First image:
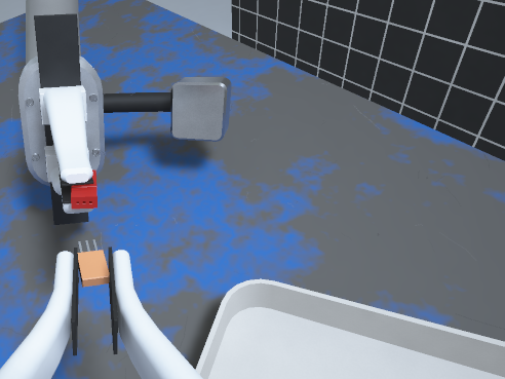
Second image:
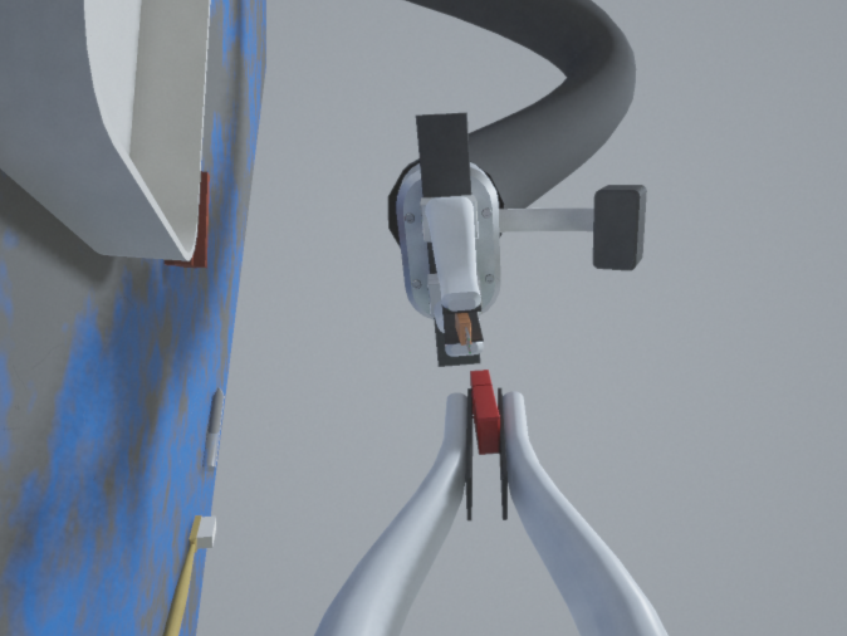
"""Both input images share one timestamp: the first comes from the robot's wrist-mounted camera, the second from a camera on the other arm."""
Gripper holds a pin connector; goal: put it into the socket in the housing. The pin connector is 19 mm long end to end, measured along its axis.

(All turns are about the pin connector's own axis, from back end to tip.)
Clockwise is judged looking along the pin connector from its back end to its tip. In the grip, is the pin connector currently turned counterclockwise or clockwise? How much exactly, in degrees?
0°
